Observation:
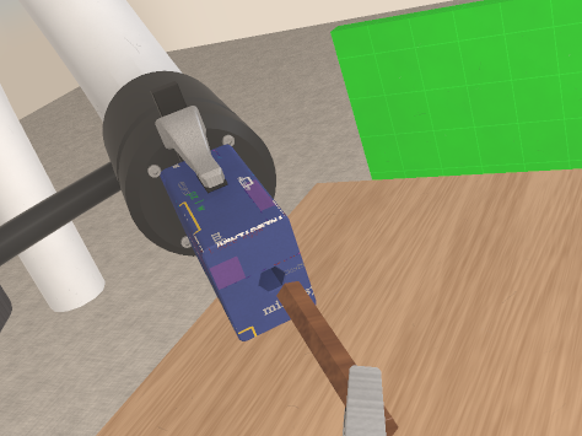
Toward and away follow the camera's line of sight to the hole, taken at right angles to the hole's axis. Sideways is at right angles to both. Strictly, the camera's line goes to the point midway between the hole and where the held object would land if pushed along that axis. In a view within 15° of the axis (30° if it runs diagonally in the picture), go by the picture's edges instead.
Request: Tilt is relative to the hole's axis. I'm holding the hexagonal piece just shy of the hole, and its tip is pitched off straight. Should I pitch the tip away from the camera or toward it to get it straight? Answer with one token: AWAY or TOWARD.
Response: AWAY

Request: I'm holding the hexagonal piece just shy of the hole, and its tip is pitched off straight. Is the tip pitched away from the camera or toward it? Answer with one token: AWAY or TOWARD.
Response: TOWARD

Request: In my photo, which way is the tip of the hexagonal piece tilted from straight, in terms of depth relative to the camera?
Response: Toward the camera

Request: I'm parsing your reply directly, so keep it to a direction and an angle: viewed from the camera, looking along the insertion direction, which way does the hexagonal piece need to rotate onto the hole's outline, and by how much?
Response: counterclockwise 19°

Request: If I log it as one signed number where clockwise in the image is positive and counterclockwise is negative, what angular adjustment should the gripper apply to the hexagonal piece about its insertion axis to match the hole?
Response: -19°

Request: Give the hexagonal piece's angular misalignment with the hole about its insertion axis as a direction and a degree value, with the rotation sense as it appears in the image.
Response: clockwise 19 deg

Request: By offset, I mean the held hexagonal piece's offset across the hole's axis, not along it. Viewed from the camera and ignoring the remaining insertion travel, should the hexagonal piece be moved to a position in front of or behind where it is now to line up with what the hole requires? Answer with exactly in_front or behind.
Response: behind

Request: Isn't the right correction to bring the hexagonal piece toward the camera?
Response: No
